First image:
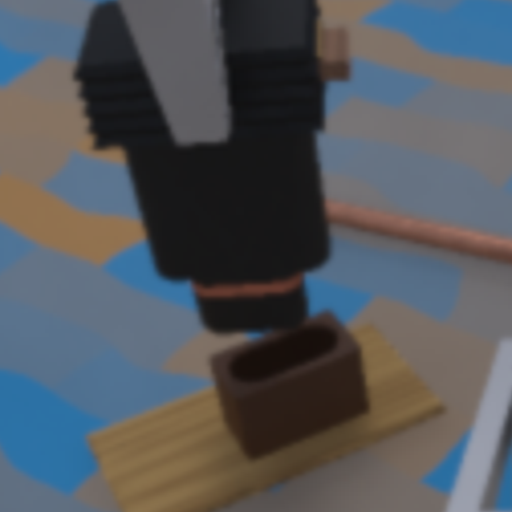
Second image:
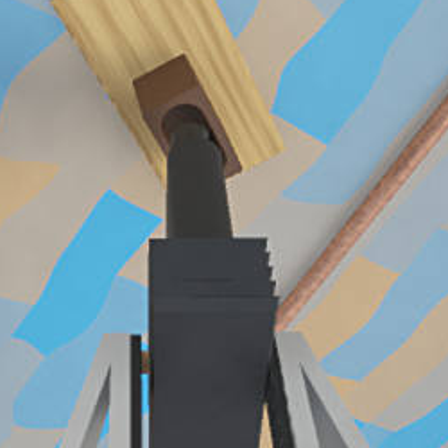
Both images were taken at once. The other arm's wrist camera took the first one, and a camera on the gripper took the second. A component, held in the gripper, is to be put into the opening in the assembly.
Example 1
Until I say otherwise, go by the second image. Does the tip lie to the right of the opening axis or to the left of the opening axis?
left
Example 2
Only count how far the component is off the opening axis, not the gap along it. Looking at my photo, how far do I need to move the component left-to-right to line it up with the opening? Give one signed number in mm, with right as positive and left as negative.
+3 mm
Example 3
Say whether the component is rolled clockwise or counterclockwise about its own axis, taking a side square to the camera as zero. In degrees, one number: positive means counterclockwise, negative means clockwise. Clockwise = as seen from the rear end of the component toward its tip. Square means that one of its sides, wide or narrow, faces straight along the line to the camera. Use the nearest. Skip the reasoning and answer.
-6
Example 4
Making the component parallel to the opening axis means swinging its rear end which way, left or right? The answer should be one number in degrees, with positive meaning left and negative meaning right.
-8
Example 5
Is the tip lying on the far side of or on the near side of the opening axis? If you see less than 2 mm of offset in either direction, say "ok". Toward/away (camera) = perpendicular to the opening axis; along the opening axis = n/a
near side
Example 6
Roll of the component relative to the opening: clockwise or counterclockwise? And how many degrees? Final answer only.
clockwise, 27 deg
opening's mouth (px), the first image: (284, 352)
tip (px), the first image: (255, 317)
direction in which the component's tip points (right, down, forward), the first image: [0.04, 0.75, 0.66]
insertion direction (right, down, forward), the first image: [0.07, 0.83, 0.55]
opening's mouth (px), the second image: (194, 143)
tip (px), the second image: (188, 161)
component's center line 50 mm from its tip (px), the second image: (203, 325)
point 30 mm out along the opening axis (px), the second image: (223, 220)
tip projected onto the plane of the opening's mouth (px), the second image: (178, 132)
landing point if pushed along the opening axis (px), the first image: (265, 367)
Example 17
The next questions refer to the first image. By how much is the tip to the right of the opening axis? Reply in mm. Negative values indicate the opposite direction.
-4
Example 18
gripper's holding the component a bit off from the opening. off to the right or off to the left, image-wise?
to the left
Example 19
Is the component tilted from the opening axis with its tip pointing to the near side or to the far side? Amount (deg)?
far side, 8 deg
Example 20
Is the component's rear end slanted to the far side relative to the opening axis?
no
